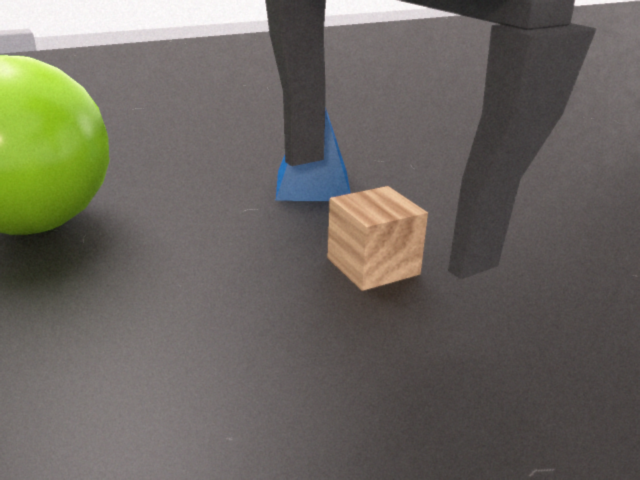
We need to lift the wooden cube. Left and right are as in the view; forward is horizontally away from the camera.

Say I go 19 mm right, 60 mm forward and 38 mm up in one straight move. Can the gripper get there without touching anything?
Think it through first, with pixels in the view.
Path of the gripper's tip: (375, 205) to (419, 49)
Height above the table: 22 mm to 61 mm
After 21 mm, a finger hits the plastic pyramid at (327, 116).
Answer: No.
